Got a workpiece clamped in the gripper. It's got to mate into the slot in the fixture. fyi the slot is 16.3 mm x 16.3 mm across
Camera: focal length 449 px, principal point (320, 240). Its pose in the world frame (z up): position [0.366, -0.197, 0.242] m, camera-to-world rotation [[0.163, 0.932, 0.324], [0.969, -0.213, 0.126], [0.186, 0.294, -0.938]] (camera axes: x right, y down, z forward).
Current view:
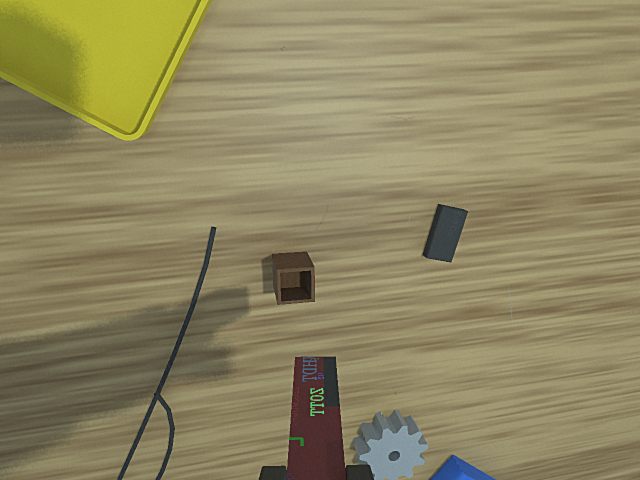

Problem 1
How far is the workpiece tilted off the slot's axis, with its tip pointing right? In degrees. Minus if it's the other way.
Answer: 10
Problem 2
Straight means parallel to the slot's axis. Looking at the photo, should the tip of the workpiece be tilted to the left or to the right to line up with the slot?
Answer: To the left.
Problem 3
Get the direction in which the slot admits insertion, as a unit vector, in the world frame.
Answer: [0.00, 0.00, -1.00]
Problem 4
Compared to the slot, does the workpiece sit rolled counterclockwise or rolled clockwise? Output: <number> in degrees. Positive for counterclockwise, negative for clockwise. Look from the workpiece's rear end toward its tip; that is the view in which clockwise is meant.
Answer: 0
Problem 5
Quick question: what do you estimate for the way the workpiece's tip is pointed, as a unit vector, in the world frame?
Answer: [0.02, 0.17, -0.98]
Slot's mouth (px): (296, 286)
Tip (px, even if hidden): (315, 372)
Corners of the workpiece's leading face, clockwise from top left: (297, 357), (333, 357), (333, 387), (298, 388)
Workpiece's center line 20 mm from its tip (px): (315, 410)
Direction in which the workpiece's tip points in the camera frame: [-0.01, -0.31, 0.95]
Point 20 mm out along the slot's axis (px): (301, 302)
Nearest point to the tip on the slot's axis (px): (326, 372)
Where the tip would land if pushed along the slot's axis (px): (288, 285)
